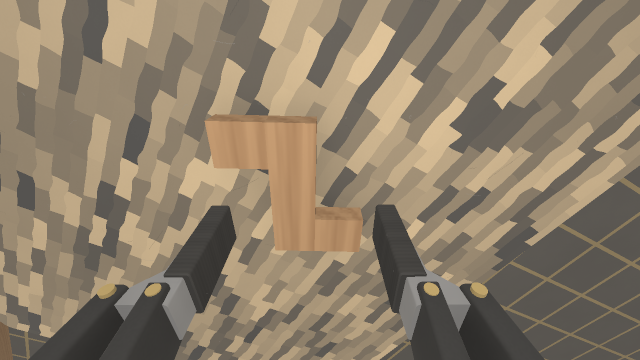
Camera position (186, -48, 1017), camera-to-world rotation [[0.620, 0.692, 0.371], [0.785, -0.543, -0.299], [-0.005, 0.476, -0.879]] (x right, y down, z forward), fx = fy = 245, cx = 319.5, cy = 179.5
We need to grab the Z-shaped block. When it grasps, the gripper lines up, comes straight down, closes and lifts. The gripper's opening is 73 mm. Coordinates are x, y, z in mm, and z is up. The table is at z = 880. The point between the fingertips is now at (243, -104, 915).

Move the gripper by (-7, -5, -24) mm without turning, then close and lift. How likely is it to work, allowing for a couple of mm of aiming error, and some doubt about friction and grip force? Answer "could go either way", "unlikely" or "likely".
could go either way
